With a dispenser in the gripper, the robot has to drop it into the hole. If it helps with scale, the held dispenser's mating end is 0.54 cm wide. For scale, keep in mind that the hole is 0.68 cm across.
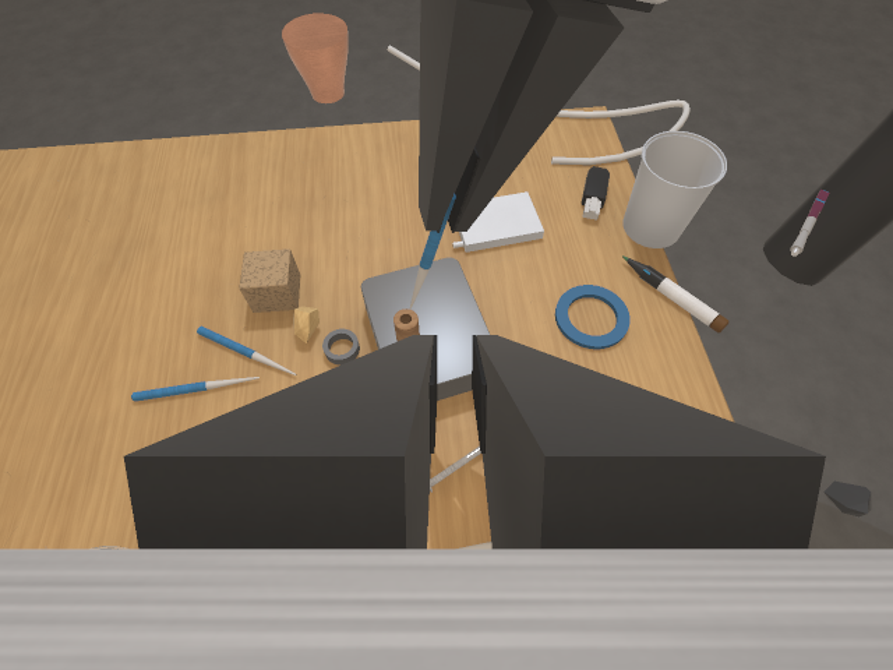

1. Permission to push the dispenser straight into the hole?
No. Tilt the dispenser's back end 16 deg to the left and 4 deg toward the viewer, pivoting on its lower end. Move the dispenser 3.5 mm to the left. Then push it straight in.
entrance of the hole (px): (405, 318)
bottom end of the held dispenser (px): (410, 307)
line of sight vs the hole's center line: 33 deg
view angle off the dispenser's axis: 40 deg
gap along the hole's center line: 10.6 mm
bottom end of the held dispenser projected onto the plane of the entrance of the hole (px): (411, 317)
